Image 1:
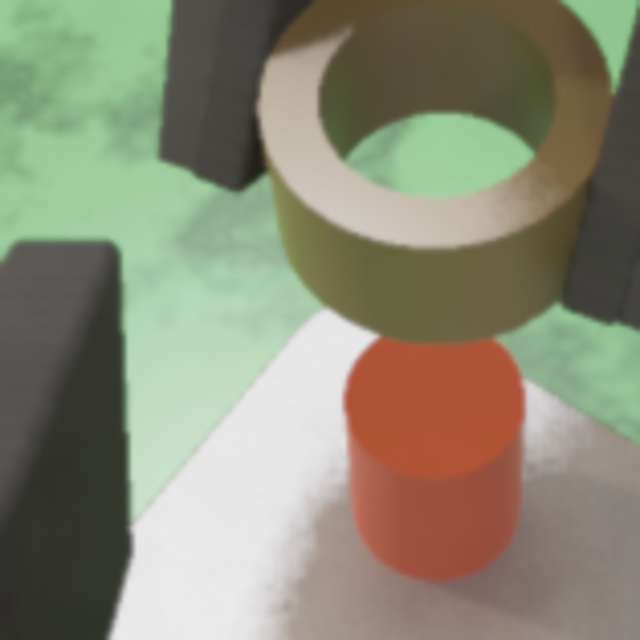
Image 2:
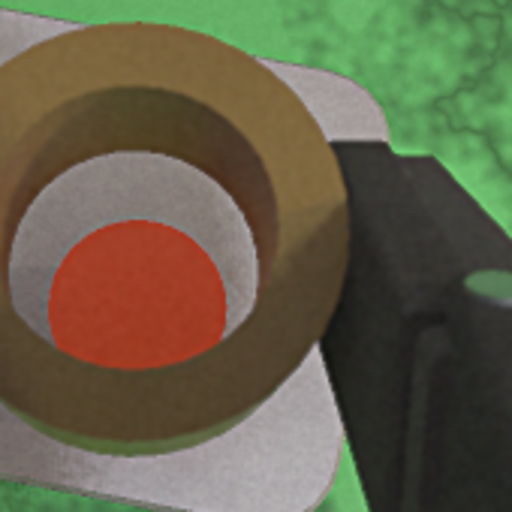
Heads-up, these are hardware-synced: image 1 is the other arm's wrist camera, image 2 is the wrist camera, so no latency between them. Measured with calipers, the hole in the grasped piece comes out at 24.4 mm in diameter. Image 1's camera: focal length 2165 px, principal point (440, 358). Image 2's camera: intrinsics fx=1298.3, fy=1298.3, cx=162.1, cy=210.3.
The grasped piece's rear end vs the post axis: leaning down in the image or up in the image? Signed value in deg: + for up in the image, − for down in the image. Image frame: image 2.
1
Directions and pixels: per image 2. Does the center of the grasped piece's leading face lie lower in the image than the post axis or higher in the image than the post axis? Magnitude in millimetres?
2.6 mm lower
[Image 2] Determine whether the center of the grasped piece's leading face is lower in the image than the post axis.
yes
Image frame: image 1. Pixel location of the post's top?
(434, 396)
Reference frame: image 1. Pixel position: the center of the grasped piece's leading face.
(441, 204)
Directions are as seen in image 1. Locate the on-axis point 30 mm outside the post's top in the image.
(430, 265)
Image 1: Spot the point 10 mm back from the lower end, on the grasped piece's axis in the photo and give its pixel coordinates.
(438, 151)
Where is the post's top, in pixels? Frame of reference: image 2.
(137, 306)
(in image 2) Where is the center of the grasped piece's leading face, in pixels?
(133, 270)
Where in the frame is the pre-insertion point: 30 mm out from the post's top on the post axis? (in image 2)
(136, 261)
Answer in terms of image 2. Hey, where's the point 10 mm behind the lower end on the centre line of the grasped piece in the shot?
(133, 248)
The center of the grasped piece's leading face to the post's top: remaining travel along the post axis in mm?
38.7 mm
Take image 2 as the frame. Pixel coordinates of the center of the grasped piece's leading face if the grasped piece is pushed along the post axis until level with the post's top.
(135, 327)
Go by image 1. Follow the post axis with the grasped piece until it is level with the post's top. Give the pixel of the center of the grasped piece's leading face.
(444, 380)
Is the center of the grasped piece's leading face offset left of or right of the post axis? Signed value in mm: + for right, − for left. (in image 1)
1.3
